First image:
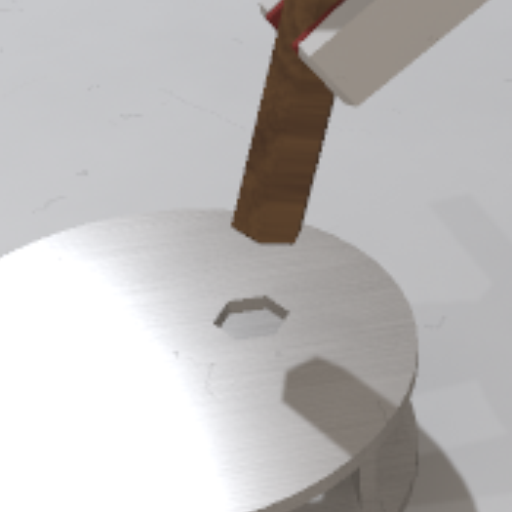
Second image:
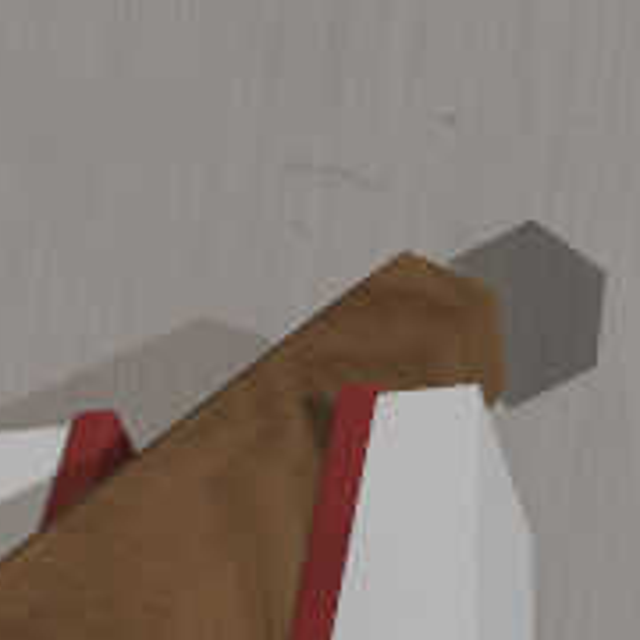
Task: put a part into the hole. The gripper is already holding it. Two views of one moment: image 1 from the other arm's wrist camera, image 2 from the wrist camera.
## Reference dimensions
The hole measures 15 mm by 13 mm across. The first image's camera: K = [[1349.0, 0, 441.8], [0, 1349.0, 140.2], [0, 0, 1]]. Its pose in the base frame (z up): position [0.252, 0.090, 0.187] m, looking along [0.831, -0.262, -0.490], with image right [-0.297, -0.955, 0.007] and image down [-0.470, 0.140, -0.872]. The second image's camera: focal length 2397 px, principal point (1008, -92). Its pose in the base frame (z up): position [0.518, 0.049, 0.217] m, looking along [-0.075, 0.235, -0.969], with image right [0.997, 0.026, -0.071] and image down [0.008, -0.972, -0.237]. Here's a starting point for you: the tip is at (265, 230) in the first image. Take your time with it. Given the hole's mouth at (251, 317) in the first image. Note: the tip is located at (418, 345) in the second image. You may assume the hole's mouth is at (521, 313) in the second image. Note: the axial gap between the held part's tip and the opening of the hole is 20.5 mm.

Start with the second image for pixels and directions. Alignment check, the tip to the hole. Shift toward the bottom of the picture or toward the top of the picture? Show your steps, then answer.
Tip at (418, 345), hole at (521, 313)
Gap along the axis ≈ 20.5 mm
Pushed straight in, it lands at (498, 360)
Its miss has a component of 51.2 px toward the bottom of the picture
Scale that way ≈ 12.89 px/mm
Offset = 51.2 / 12.89 = 4.0 mm
Final answer: up
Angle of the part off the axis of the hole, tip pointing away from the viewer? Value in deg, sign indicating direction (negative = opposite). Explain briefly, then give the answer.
Tip at (418, 345)
50 mm back along its center line: (172, 582)
If it were straight, that would be at (114, 286)
The difference has a component of 122.3 px toward the viewer
At about 18.93 px/mm, that's 122.3 / 18.93 = 6.5 mm
Its tail end leans asin(6.5 / 50) = 7° that way, so its tip points away from the viewer
Final answer: +7
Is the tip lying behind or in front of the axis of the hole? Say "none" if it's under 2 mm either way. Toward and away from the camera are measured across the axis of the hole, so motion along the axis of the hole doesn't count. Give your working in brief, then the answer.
The second image: tip at (418, 345), hole at (521, 313)
The first image: tip at (265, 230), hole at (251, 317)
Let g be the gap along the axis, d the offset away from the second image's camera, and s the offset downward in the second image
s ≈ 4.0 mm
In the second image it looks 6.3 mm out along the axis: 0.27 g + 0.96 d - 0.04 s = 6.3
In the first image it looks 15.9 mm out along the axis: 0.8 g - 0.59 d - 0.04 s = 15.9
Solving: g = 20.7 mm, d = 0.9 mm
Final answer: none
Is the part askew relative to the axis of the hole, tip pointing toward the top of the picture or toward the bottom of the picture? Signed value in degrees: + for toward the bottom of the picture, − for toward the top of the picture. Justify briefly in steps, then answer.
Tip at (418, 345)
50 mm back along its center line: (172, 582)
If it were straight, that would be at (114, 286)
The difference has a component of 278.2 px toward the bottom of the picture
At about 20.63 px/mm, that's 278.2 / 20.63 = 13.5 mm
Its tail end leans asin(13.5 / 50) = 16° that way, so its tip points toward the top of the picture
Final answer: -16
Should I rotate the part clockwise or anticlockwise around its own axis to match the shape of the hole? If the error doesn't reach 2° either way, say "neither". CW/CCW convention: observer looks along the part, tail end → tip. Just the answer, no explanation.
clockwise
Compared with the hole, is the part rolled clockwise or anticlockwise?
anticlockwise
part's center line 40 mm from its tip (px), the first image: (314, 31)
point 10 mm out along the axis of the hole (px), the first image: (248, 275)
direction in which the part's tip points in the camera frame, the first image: [-0.26, 0.91, 0.33]
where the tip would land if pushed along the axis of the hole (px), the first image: (271, 318)
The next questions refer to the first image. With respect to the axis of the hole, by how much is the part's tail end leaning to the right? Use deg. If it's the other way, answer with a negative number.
+16
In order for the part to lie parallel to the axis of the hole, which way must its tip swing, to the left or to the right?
right
